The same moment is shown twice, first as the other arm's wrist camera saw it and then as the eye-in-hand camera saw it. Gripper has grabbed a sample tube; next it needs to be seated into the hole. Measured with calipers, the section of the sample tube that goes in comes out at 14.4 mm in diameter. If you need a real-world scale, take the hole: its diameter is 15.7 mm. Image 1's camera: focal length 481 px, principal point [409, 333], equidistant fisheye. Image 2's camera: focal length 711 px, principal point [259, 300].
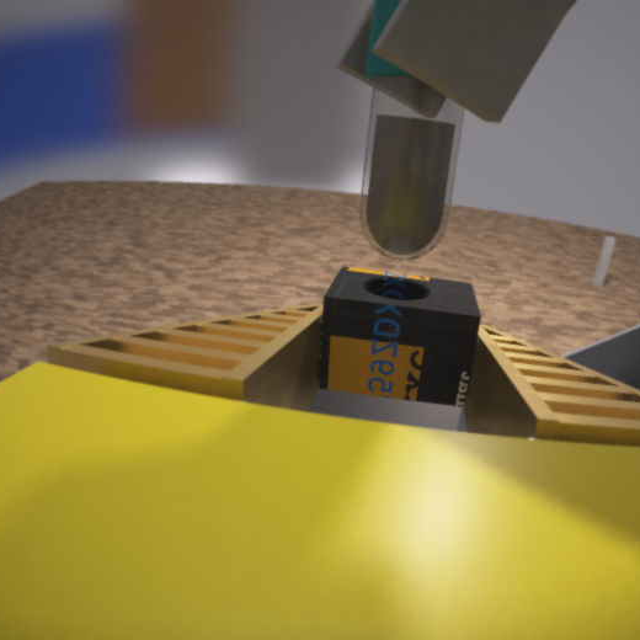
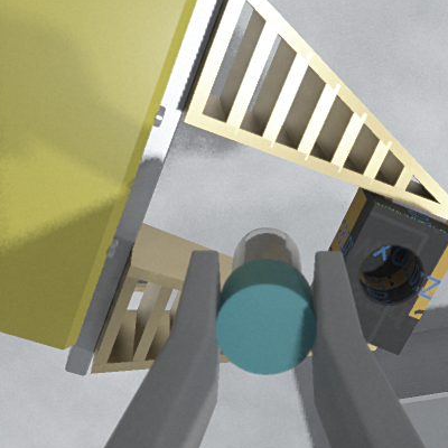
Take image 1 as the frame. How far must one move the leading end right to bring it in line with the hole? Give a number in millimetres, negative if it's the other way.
0
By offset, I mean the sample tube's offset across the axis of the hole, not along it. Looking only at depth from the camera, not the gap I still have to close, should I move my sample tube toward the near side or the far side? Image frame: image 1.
Toward the far side.
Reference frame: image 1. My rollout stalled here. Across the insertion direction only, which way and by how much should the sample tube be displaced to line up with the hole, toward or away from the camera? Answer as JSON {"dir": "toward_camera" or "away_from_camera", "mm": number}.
{"dir": "away_from_camera", "mm": 34}
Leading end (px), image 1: [398, 257]
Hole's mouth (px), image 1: [396, 287]
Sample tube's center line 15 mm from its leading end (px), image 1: [410, 166]
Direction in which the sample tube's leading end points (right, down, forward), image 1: [-0.12, 0.91, 0.40]
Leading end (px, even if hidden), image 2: [266, 249]
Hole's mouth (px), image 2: [390, 275]
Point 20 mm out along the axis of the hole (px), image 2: [404, 309]
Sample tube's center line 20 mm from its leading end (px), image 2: [266, 284]
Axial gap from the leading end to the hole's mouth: 16 mm
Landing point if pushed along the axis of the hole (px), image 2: [267, 226]
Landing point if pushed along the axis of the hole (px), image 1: [387, 347]
